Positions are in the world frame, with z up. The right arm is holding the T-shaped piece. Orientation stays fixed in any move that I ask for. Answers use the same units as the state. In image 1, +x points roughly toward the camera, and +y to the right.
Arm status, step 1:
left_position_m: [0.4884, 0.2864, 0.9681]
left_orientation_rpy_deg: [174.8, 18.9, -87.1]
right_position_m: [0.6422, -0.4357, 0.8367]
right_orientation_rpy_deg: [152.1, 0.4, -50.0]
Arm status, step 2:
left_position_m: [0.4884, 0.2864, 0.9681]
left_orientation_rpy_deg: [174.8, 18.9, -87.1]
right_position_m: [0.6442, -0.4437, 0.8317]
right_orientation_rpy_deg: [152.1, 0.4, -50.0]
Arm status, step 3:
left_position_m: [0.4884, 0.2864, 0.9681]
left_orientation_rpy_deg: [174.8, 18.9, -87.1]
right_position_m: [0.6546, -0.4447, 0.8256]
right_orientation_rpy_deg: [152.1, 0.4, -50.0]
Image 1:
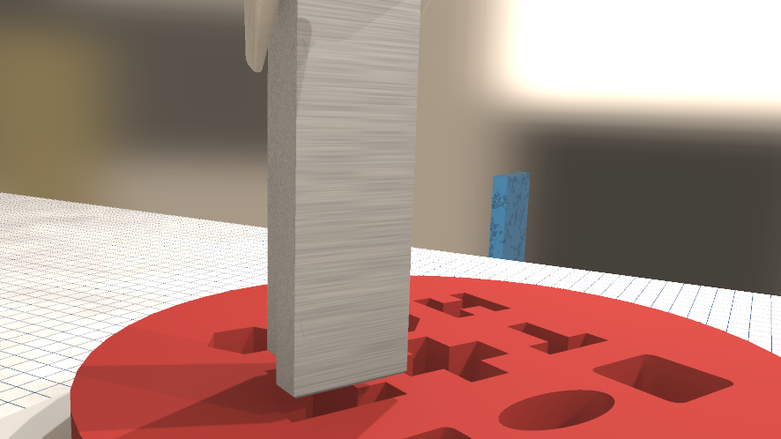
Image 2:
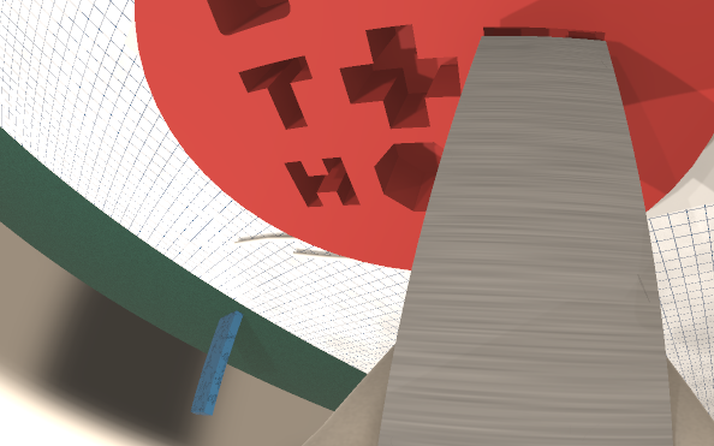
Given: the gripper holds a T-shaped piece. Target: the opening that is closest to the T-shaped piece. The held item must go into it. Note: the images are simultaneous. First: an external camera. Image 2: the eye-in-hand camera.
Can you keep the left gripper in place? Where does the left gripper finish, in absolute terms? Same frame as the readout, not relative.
[0.4884, 0.2864, 0.9681]
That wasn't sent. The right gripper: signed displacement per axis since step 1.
[0.0124, -0.0090, -0.0111]
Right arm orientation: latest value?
[152.1, 0.4, -50.0]
